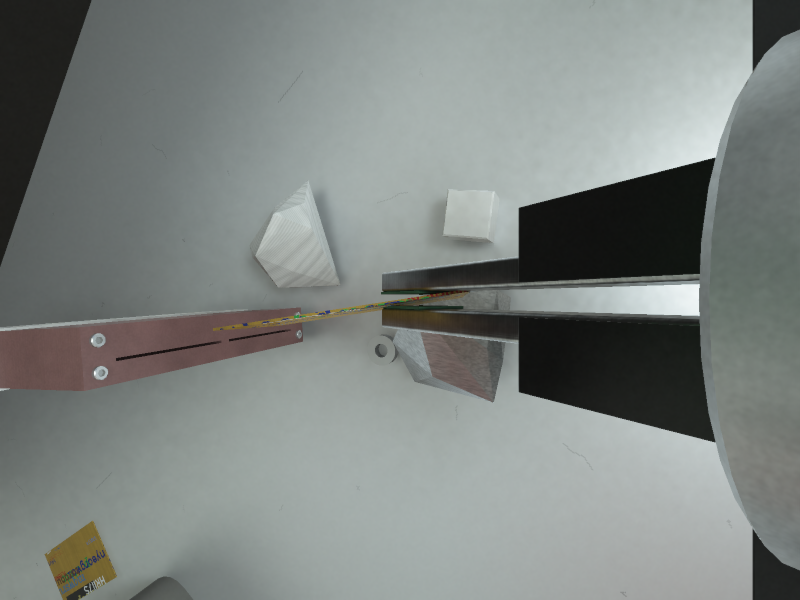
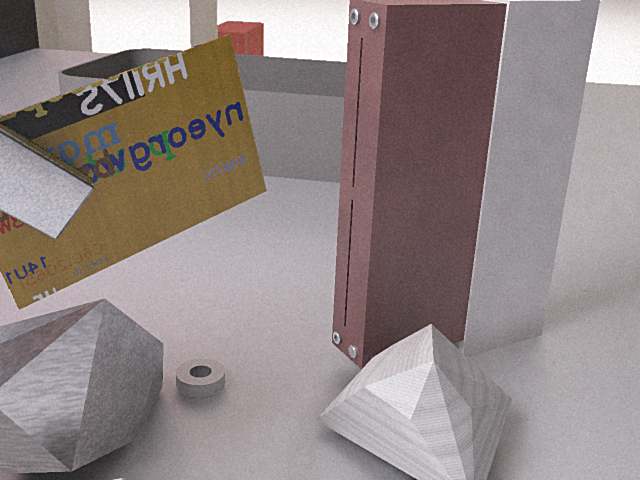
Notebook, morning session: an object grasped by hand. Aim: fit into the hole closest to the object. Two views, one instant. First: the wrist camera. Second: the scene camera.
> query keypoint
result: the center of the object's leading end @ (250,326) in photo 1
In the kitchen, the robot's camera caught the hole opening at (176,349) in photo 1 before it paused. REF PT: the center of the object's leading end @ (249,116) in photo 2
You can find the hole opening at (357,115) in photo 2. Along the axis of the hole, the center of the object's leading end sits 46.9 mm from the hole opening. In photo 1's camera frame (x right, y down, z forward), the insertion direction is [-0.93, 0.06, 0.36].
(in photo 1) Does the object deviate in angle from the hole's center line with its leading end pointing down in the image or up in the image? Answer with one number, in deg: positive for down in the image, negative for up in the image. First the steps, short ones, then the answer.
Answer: Leading end at (250,326)
50 mm back along its center line: (372,308)
If it were straight, that would be at (363,322)
The difference has a component of 15.2 px up in the image
At about 2.69 px/mm, that's 15.2 / 2.69 = 5.7 mm
Its tail end leans asin(5.7 / 50) = 7° that way, so its leading end points down in the image
So: 7
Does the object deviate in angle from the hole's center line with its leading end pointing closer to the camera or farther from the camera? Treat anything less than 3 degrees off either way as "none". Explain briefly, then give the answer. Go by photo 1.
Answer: If it were straight, the object would be seen about 49° from end-on
It's seen about 64° from end-on
Its tail end leans 64 - 49 = 15° farther from the camera, so its leading end points closer to the camera
So: Closer
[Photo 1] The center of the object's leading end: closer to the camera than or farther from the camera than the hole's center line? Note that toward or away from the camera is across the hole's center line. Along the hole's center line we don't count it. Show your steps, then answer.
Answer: Photo 1: leading end at (250,326), hole at (176,349)
Photo 2: leading end at (249,116), hole at (357,115)
Let g be the gap along the axis, d the offset away from photo 1's camera, and s the offset downward in photo 1
s ≈ -8.5 mm
In photo 1 it looks 25.7 mm out along the axis: 0.65 g + 0.76 d + 0.02 s = 25.7
In photo 2 it looks -2.6 mm across the axis (down is positive): 0.93 d - 0.36 s = -2.6
Solving: g = 46.9 mm, d = -6.1 mm
So: Closer
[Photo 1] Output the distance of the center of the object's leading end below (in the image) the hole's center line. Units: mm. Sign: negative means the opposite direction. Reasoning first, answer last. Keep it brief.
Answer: Leading end at (250,326), hole at (176,349)
Gap along the axis ≈ 46.9 mm
Pushed straight in, it lands at (164,330)
Its miss has a component of 19.2 px up in the image
Scale that way ≈ 2.26 px/mm
Offset = 19.2 / 2.26 = 8.5 mm
So: -8.5
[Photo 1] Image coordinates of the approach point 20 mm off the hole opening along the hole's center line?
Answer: (210,348)
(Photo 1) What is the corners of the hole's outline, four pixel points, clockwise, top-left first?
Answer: (118,357), (219,340), (220,343), (118,360)
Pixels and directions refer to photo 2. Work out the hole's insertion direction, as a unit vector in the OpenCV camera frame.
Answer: [0.87, -0.16, 0.47]
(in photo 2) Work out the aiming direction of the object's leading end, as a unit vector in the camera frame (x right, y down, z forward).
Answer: [0.80, -0.43, 0.42]
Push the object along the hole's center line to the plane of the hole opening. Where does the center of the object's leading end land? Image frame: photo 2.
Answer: (372,106)
